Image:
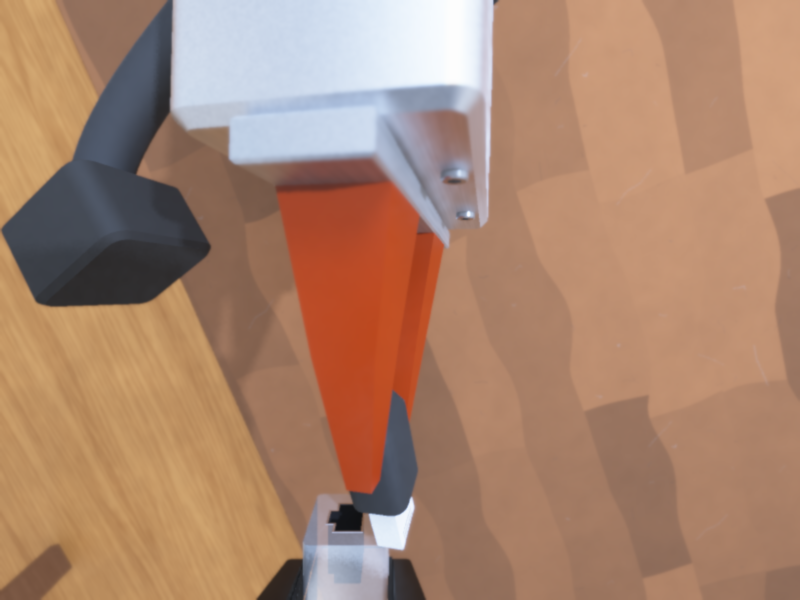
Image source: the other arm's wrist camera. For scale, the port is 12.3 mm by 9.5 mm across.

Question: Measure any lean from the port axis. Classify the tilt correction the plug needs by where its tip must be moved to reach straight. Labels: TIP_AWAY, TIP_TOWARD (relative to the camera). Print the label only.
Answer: TIP_TOWARD
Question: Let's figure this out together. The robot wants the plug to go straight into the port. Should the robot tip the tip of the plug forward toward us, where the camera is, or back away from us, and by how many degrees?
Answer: Forward toward us, 20 degrees.
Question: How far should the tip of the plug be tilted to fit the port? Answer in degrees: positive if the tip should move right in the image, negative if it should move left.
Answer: -11°
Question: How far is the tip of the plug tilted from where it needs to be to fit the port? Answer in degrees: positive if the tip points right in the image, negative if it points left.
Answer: +11°
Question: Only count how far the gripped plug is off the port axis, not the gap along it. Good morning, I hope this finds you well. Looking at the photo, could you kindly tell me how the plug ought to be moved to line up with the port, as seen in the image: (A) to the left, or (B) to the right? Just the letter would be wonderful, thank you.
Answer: A
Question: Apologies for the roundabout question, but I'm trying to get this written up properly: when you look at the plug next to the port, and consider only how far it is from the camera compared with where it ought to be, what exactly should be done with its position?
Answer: Move it farther from the camera
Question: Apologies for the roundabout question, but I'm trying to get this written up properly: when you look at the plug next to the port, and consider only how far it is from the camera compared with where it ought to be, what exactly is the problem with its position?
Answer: It's too close to the camera
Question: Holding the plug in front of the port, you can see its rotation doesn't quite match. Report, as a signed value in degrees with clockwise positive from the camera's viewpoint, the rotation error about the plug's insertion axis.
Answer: +18 degrees
